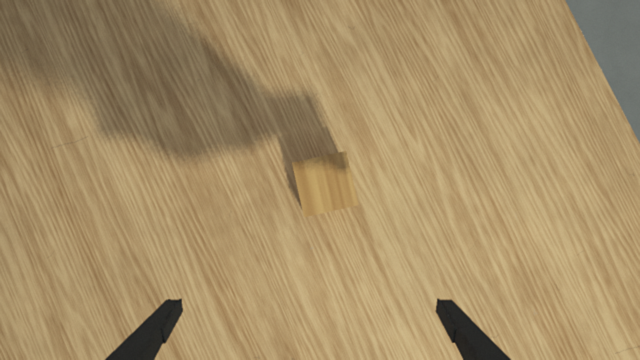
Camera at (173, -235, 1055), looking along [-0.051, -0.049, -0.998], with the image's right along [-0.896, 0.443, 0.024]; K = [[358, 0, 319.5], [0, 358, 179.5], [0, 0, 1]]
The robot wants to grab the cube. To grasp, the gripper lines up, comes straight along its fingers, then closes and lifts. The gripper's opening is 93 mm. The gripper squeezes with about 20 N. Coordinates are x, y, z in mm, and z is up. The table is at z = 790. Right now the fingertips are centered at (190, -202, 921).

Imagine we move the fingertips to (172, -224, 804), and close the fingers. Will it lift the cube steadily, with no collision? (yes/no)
no

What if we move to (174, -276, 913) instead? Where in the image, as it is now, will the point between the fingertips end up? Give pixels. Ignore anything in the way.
(264, 112)

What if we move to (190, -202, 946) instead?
(310, 328)
